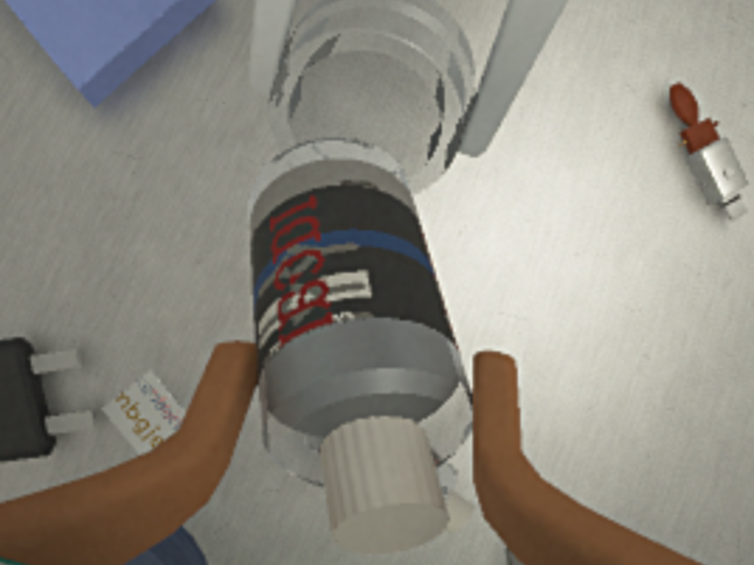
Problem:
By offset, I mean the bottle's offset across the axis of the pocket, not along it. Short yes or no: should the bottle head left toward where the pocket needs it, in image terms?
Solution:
No

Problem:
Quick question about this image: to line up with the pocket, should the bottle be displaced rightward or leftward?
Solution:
It should be displaced rightward.

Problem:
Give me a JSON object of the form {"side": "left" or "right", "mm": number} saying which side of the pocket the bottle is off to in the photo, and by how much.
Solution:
{"side": "left", "mm": 1.5}

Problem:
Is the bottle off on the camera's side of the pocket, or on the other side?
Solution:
the other side

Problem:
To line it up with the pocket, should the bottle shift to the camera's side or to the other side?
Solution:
the camera's side

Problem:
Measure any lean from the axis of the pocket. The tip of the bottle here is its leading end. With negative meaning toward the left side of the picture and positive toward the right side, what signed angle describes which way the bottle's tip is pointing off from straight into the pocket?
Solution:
-17.5°

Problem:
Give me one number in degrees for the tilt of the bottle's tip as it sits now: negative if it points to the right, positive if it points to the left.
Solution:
+17.5°

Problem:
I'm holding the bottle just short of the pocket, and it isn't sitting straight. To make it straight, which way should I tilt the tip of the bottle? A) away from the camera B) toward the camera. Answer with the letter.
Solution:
A
